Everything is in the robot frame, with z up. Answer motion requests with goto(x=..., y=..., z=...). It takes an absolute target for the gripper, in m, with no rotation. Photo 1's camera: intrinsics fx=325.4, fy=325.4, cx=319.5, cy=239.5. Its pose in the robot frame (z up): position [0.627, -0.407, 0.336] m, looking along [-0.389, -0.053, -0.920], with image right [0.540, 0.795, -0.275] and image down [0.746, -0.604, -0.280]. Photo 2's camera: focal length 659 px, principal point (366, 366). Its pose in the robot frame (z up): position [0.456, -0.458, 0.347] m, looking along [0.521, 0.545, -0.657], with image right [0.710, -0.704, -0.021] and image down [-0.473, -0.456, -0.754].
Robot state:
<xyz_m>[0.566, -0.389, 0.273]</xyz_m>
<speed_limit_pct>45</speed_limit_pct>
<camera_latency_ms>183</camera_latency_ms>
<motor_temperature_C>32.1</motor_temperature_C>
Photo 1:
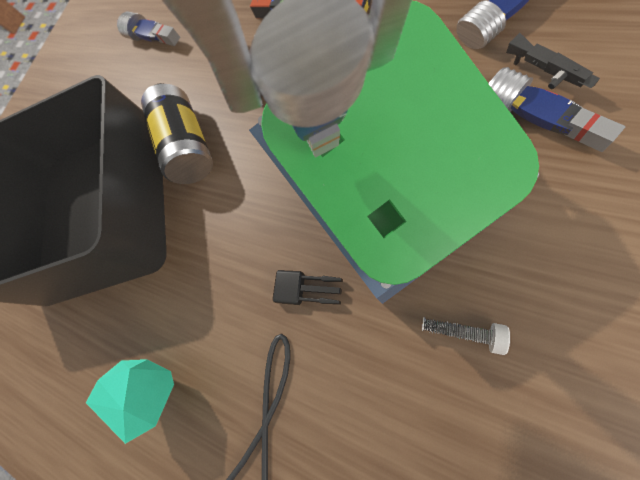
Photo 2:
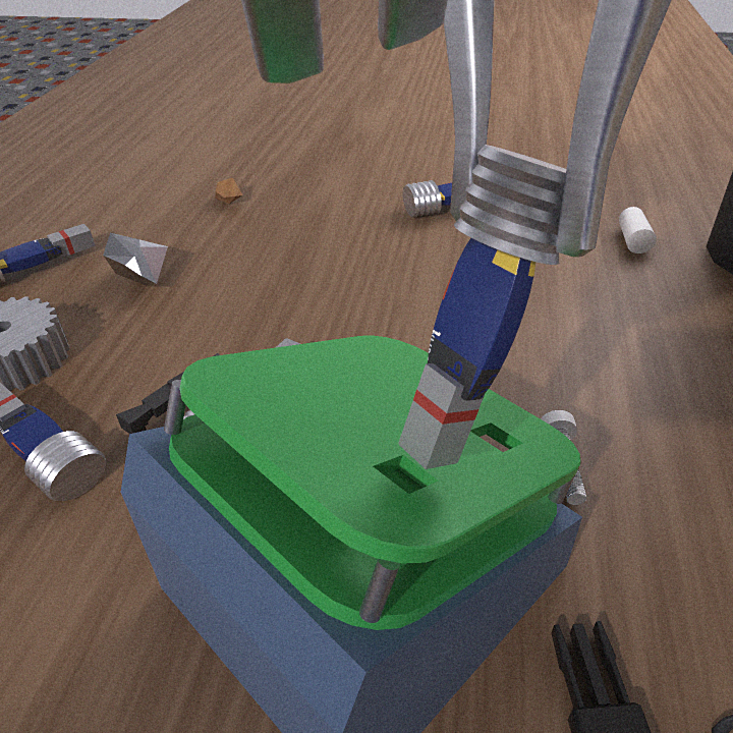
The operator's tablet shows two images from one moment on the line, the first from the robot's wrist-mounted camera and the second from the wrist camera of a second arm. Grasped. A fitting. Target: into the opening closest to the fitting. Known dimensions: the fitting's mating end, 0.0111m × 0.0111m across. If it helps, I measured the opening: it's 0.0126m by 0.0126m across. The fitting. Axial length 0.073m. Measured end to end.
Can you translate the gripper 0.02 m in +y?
goto(x=0.566, y=-0.369, z=0.273)
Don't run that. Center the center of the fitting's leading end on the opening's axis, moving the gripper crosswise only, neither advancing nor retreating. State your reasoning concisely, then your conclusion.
Now at [0.566, -0.389, 0.273]
Move by [-0.001, 0.003, 0.001]
x: 0.566 - 0.001 = 0.565
y: -0.389 + 0.003 = -0.386
z: 0.273 + 0.001 = 0.274
Answer: goto(x=0.565, y=-0.386, z=0.274)
